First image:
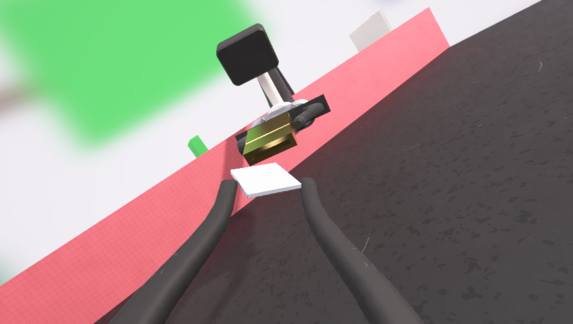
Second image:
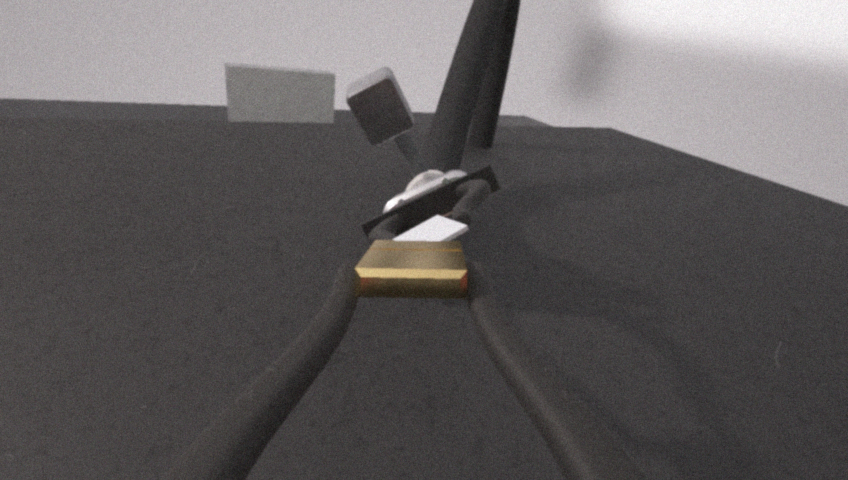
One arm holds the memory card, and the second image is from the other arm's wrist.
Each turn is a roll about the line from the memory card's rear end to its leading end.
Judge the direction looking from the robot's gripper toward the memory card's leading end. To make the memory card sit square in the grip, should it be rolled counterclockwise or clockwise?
Clockwise
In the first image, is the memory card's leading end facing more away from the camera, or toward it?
Away
